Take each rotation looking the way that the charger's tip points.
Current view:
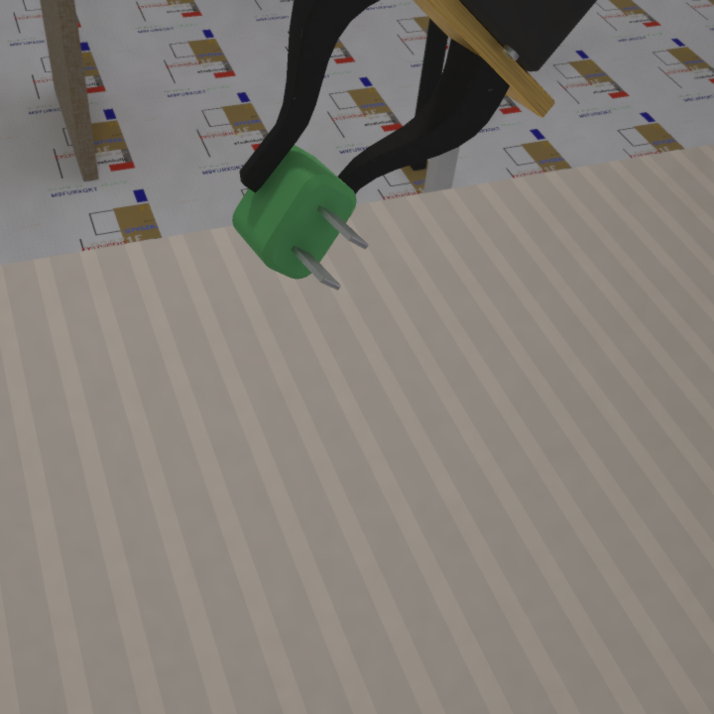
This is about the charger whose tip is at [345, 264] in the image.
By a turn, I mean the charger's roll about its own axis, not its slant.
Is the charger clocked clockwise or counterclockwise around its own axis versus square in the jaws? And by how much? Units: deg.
Clockwise, 5 deg

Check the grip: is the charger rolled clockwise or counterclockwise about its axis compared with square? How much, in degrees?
Clockwise, 5 deg
